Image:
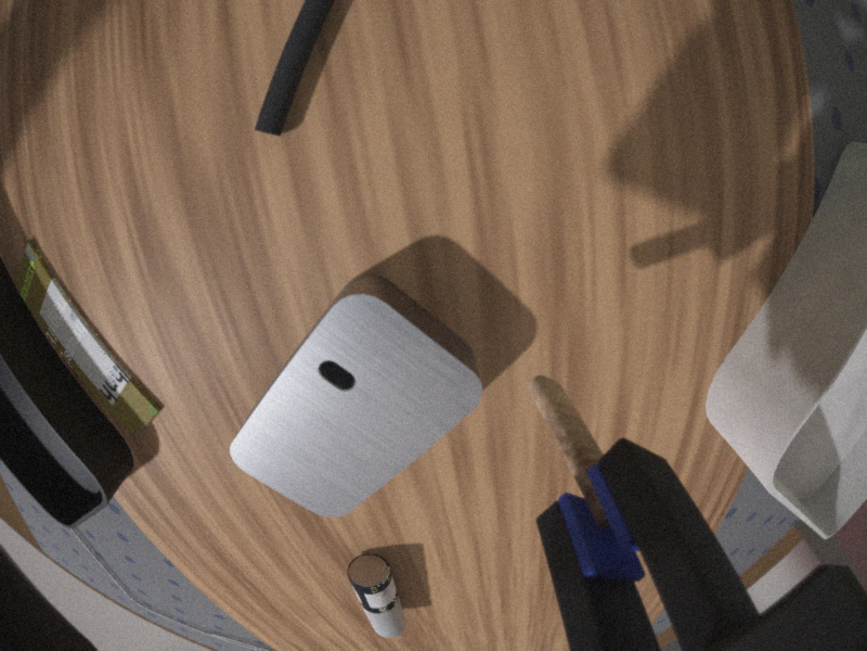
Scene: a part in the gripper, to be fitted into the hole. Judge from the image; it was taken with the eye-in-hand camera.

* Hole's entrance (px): [337, 376]
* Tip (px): [544, 386]
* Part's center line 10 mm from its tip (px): [565, 423]
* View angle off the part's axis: 49 degrees
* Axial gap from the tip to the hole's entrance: 16 mm
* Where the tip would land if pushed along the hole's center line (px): [525, 348]
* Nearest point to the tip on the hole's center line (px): [322, 417]
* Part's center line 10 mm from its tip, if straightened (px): [560, 417]
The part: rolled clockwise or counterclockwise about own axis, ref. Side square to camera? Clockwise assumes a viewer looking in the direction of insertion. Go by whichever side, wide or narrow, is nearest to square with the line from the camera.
Counterclockwise
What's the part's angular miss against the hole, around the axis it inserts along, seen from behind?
10 degrees counterclockwise
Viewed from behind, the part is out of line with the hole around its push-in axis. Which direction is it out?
Counterclockwise
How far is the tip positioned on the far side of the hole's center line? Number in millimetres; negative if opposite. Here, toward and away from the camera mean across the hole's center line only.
-5
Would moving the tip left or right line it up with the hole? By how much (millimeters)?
44 mm left
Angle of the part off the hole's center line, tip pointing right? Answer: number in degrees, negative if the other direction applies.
-8
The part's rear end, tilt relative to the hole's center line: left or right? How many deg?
8 degrees right
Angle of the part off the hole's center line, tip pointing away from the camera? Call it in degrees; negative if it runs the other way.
-9
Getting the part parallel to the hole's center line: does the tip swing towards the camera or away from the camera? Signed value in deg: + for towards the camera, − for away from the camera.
-9
